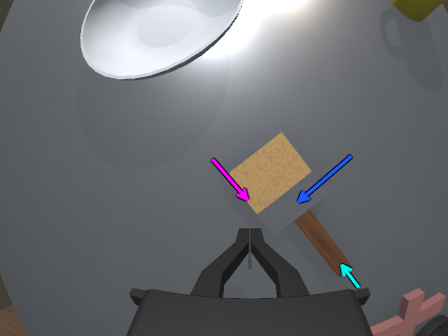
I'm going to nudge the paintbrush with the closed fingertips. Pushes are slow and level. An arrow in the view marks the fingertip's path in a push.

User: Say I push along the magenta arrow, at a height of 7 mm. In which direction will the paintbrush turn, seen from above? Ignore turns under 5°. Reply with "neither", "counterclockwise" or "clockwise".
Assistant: counterclockwise
